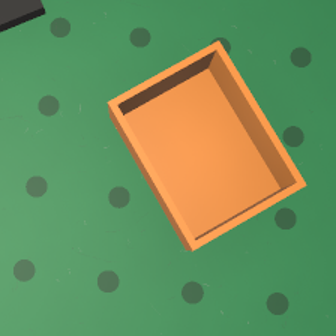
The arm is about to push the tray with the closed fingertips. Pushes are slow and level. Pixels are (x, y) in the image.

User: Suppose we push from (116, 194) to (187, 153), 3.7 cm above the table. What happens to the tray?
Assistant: It slides along with almost no turn.
